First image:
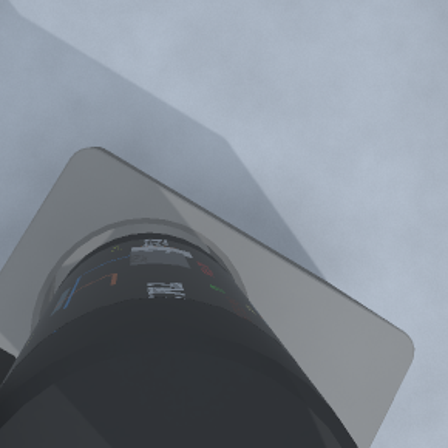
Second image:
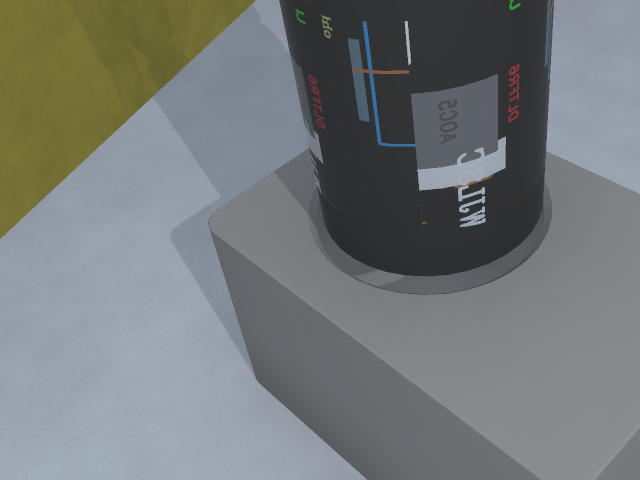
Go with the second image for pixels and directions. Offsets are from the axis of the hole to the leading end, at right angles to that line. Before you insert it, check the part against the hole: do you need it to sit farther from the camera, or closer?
Farther

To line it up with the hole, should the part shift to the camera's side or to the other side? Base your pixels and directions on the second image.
the other side

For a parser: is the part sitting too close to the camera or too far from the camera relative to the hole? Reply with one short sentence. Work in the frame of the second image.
It is too close to the camera.

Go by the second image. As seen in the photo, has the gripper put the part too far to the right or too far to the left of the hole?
It has put it too far to the right.

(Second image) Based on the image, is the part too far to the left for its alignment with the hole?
No

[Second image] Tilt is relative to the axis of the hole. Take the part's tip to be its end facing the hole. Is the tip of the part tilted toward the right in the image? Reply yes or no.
yes

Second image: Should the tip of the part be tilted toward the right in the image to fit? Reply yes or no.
no

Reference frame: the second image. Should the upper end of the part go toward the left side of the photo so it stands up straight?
No
